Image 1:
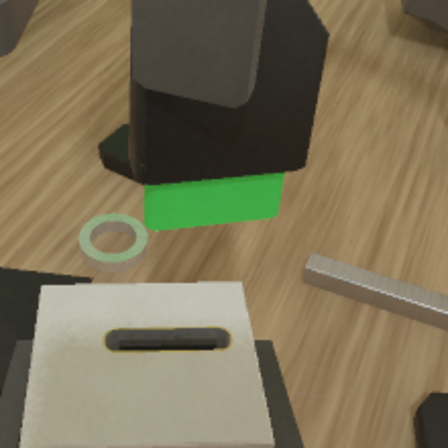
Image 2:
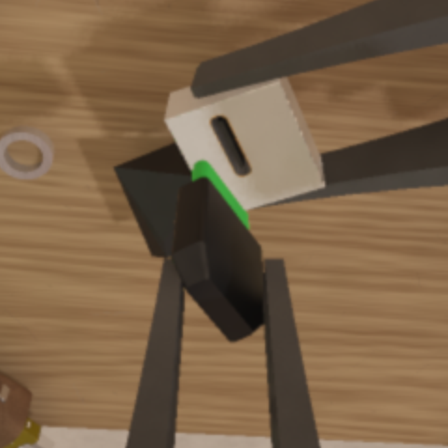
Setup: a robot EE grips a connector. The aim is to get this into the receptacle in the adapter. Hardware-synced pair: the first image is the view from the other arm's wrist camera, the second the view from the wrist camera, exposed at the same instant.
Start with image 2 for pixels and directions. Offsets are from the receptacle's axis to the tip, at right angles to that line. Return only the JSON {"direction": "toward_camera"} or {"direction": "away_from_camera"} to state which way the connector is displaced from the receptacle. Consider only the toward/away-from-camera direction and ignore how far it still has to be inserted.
{"direction": "toward_camera"}
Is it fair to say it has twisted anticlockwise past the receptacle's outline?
Yes
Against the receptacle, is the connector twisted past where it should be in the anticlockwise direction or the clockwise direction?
anticlockwise
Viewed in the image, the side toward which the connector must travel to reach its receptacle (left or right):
Right
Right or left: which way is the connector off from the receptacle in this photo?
It's off to the left.
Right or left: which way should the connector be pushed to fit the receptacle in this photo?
It should be pushed to the right.
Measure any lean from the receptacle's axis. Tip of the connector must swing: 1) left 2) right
2
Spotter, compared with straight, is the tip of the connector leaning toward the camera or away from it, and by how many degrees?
Away from the camera, 2°
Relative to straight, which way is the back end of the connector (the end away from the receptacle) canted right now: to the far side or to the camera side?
Camera side
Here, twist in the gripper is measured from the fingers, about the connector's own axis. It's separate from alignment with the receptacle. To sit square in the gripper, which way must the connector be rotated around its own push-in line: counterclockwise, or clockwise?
It must be rotated clockwise, by 32 degrees.
